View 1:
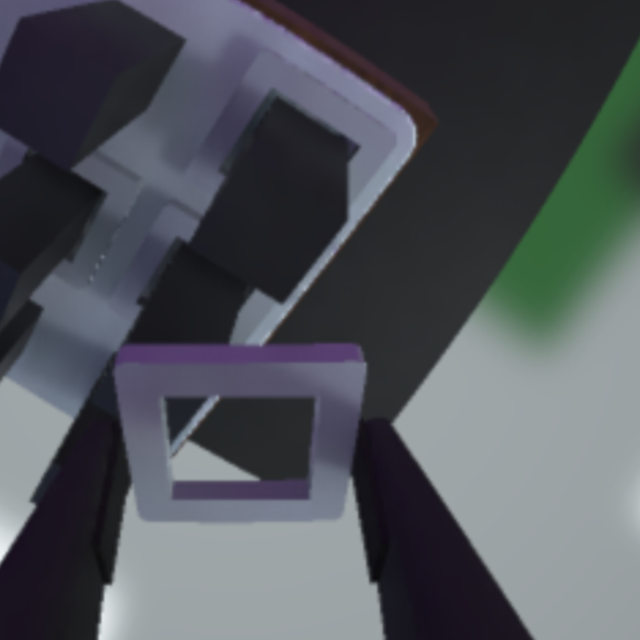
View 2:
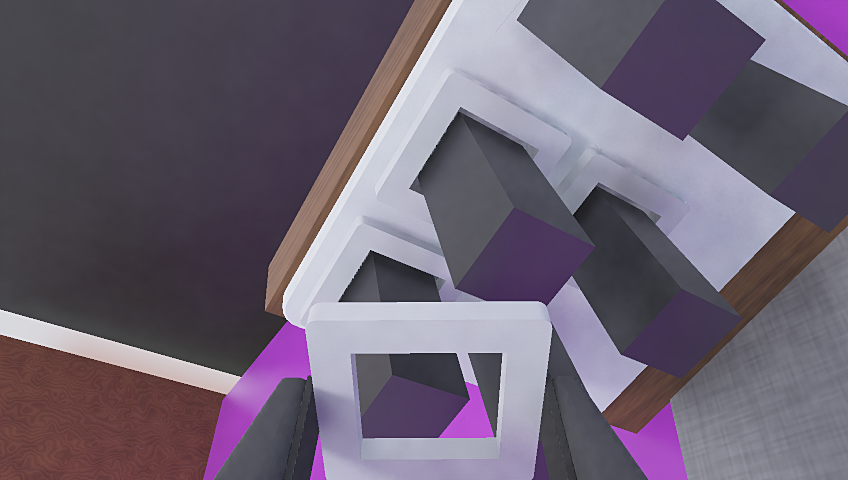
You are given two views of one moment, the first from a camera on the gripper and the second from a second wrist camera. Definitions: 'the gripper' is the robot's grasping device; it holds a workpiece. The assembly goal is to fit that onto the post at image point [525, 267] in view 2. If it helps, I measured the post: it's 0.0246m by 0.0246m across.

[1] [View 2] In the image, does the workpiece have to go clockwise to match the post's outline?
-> Yes.
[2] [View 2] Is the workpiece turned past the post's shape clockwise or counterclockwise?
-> counterclockwise
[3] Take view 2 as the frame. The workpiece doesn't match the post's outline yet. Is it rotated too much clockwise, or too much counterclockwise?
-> It's rotated too much counterclockwise.
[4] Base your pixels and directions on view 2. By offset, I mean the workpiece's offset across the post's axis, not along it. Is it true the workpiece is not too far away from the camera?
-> No
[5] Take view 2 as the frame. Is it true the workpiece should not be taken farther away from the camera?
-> Yes
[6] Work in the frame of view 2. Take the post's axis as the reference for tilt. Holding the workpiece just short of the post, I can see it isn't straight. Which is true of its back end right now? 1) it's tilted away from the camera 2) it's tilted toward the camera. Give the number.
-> 2
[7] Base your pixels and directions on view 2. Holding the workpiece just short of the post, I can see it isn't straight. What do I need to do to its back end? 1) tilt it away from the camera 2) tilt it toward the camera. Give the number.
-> 1
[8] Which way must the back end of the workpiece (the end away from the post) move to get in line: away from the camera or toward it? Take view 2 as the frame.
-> Away from the camera
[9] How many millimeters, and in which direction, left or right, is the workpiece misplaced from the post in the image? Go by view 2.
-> 29.4 mm, left
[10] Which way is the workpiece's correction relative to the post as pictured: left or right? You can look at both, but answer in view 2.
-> Right
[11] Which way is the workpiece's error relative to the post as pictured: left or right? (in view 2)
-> Left
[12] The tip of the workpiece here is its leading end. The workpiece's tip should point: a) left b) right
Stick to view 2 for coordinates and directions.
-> a
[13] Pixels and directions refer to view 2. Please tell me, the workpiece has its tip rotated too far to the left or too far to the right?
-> Too far to the right.
